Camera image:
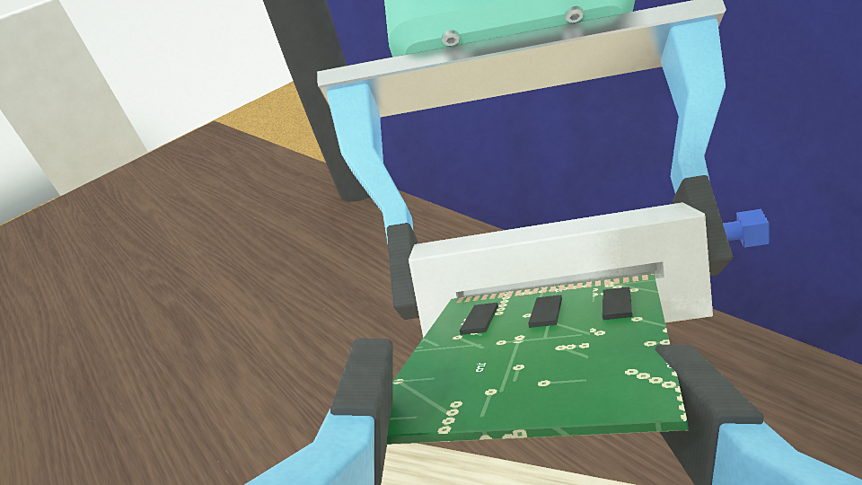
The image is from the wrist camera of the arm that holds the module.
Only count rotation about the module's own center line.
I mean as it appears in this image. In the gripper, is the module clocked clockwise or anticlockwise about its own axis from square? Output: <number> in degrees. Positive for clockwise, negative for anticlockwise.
-13.7
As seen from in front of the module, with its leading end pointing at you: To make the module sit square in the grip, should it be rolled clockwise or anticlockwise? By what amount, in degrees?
Anticlockwise, 13.7°
